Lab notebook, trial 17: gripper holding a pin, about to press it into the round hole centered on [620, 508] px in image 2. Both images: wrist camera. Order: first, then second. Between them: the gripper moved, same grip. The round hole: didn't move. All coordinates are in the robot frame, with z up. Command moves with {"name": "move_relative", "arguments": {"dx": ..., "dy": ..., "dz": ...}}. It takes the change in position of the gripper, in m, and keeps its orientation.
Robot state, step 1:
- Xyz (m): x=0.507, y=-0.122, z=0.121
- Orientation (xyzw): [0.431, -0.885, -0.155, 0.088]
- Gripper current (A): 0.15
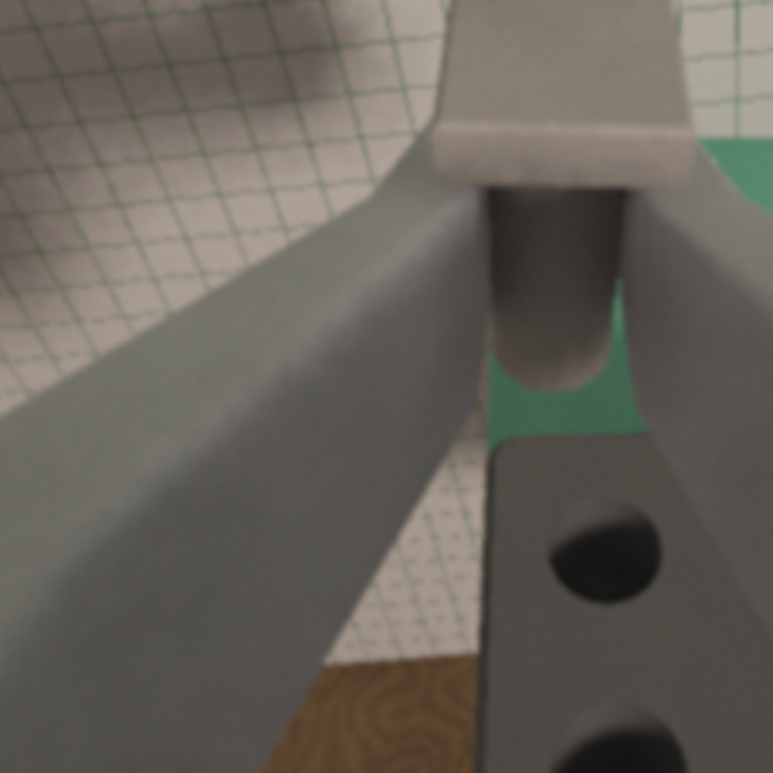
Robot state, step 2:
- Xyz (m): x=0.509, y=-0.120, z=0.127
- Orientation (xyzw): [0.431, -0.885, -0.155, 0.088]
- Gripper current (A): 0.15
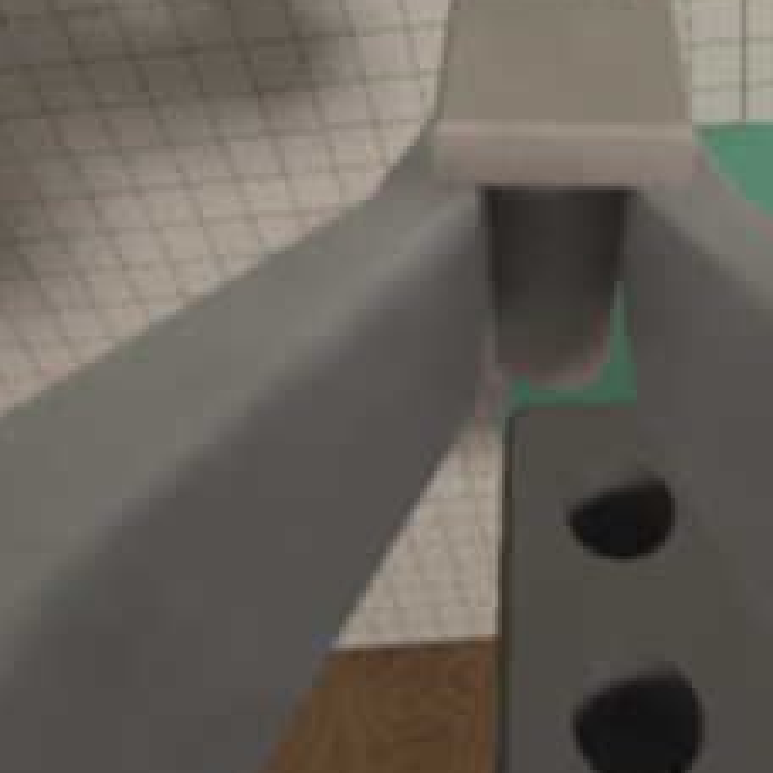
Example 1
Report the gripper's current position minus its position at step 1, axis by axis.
x=0.002, y=0.002, z=0.006
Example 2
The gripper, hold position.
{"name": "move_relative", "arguments": {"dx": 0.000, "dy": 0.000, "dz": 0.000}}
